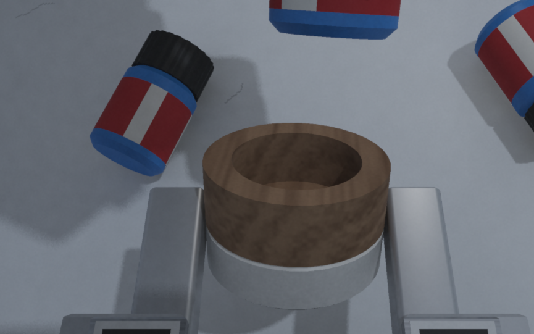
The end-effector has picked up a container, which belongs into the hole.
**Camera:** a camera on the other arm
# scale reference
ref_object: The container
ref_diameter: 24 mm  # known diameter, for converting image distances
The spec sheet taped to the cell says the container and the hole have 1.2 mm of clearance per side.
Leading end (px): [331, 35]
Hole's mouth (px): [296, 158]
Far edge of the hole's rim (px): [299, 132]
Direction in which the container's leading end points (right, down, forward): [-0.06, 0.96, 0.29]

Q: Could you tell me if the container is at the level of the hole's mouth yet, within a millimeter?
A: No
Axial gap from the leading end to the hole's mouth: 2.43 cm
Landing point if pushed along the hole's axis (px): [325, 152]

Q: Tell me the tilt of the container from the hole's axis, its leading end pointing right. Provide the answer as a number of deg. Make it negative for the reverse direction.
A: -1

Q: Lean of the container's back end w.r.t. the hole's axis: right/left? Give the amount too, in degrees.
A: Right, 1°

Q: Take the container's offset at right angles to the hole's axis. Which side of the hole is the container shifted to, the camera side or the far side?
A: The far side, 3.4 mm.

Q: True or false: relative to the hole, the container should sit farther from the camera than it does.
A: False

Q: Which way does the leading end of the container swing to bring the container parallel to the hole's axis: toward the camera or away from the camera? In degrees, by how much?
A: Away, 12°

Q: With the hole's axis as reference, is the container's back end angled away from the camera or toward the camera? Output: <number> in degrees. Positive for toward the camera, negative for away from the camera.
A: -12
